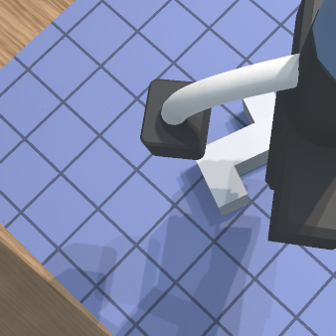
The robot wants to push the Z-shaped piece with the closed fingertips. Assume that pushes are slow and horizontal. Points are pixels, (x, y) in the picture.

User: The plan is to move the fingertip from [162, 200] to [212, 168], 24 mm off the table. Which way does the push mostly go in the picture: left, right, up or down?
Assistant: right

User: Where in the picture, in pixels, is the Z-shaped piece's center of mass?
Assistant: [245, 150]

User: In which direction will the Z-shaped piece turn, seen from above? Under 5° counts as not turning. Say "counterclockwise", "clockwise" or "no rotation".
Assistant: no rotation
